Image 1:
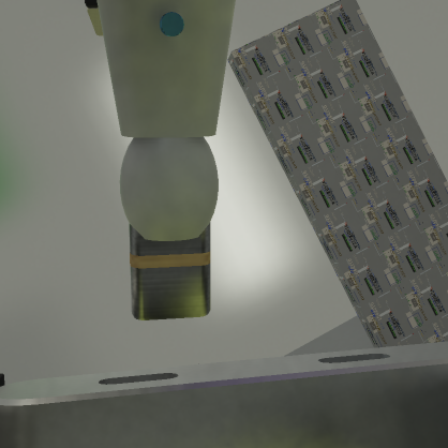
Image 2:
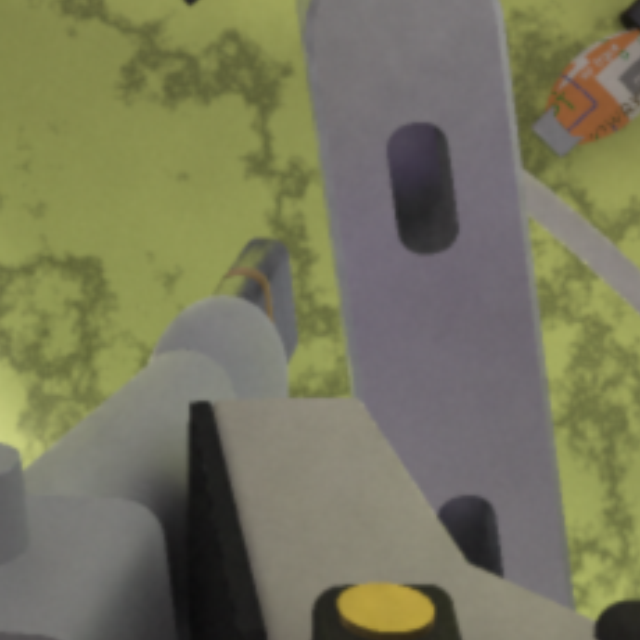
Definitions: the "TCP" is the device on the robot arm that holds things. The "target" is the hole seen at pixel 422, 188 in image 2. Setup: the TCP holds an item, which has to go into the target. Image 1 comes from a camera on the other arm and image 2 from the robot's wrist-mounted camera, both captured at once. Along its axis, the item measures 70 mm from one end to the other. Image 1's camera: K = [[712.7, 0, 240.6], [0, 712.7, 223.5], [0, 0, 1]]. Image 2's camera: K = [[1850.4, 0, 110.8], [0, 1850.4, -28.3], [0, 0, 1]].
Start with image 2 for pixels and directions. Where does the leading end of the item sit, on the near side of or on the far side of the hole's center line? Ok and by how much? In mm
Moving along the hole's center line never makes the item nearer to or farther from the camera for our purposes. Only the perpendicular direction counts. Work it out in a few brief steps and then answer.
Image 2: tip at (271, 295), hole at (422, 188)
Image 1: tip at (171, 313), hole at (138, 378)
Let g be the gap along the axis, d the offset away from image 2's camera, and s the offset to the right in image 2
s ≈ -15.6 mm
In image 2 it looks 4.0 mm out along the axis: 0.33 g + 0.94 d + 0.13 s = 4.0
In image 1 it looks 8.8 mm out along the axis: 0.98 g + 0.03 d + 0.17 s = 8.8
Solving: g = 11.6 mm, d = 2.3 mm
Answer: Far side, 2.3 mm
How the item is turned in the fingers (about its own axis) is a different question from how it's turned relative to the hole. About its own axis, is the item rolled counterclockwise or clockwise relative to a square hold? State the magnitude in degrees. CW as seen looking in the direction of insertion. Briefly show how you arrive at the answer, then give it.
Across its tip, its midline runs from (250, 295) to (293, 296)
Square in the fingers, that would run from (249, 292) to (293, 298)
So it's rolled about 8° counterclockwise
Answer: Counterclockwise, 8°
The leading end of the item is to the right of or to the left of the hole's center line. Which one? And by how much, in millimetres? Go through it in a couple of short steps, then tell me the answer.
Tip at (271, 295), hole at (422, 188)
Gap along the axis ≈ 11.6 mm
Pushed straight in, it lands at (266, 251)
Its miss has a component of 167.0 px left
Scale that way ≈ 10.73 px/mm
Offset = 167.0 / 10.73 = 15.6 mm
Answer: Left, 15.6 mm
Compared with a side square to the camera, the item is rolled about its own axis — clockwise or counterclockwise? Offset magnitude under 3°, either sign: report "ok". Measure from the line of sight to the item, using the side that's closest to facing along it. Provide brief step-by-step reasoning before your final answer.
Across its tip, its midline runs from (250, 295) to (293, 296)
Square to the camera, that would run from (252, 283) to (291, 307)
So it's rolled about 34° counterclockwise
Answer: Counterclockwise
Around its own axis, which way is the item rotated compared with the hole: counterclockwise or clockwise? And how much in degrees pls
Clockwise, 2°
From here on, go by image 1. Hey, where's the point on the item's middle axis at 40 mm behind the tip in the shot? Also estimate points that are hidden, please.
(167, 25)
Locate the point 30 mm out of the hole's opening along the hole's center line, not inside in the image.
(129, 195)
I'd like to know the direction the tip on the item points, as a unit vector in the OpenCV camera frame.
[-0.01, 0.97, 0.24]
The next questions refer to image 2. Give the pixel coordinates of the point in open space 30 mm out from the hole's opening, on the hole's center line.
(470, 308)
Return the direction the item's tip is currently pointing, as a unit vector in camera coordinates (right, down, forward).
[0.31, -0.23, 0.92]
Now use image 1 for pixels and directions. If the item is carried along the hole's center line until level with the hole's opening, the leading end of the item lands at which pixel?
(175, 394)
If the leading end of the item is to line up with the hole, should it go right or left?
Left
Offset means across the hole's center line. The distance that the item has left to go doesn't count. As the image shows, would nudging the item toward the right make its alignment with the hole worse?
Yes
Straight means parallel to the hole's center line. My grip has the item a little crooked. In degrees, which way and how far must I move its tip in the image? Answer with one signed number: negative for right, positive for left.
-2°
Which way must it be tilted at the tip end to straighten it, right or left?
right
